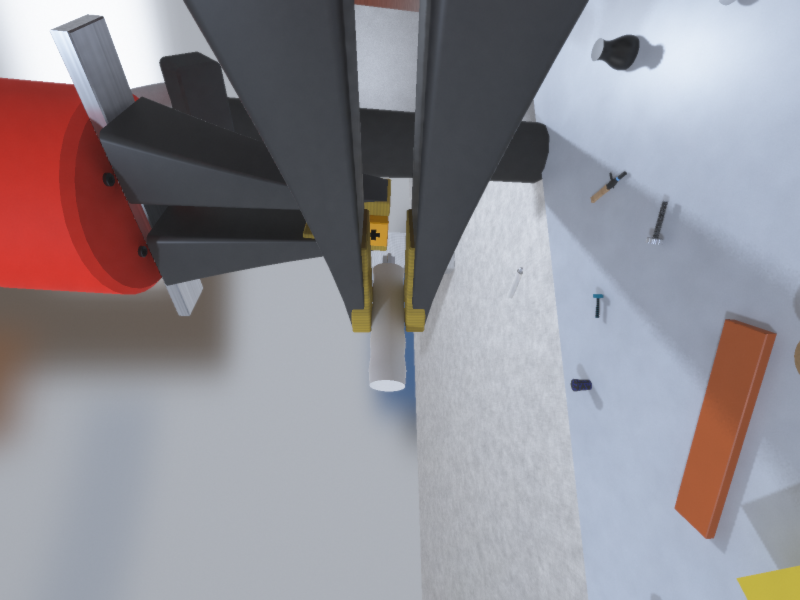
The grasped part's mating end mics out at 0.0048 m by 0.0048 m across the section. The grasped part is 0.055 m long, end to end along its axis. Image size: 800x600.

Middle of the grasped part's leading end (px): (388, 257)
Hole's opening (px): (373, 234)
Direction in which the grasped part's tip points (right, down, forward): [-0.01, -0.80, 0.61]
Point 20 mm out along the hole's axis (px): (372, 266)
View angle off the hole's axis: 37 degrees
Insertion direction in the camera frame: [-0.02, -0.72, 0.70]
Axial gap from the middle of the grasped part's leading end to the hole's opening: 13.7 mm
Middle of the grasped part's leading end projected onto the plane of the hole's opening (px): (388, 235)
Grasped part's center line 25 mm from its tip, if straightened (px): (389, 303)
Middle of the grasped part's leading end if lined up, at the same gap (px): (372, 256)

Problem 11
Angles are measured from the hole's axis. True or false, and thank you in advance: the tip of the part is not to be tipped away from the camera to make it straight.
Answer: False

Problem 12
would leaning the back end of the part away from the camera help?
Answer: no

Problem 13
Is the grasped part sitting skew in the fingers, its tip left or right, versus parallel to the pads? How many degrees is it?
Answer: 1 degree right

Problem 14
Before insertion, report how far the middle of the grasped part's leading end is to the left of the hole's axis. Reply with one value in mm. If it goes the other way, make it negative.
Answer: -6.3

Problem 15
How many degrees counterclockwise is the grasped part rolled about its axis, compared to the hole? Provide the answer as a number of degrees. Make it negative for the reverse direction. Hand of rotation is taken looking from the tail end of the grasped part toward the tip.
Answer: -4

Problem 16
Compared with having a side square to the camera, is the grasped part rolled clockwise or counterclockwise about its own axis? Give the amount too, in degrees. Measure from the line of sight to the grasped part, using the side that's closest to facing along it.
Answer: 8 degrees clockwise

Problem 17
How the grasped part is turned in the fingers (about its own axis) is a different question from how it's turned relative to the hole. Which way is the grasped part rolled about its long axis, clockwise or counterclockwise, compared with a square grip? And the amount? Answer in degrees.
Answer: 8 degrees clockwise

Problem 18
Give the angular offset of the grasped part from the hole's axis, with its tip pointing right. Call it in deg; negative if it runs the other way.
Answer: 1
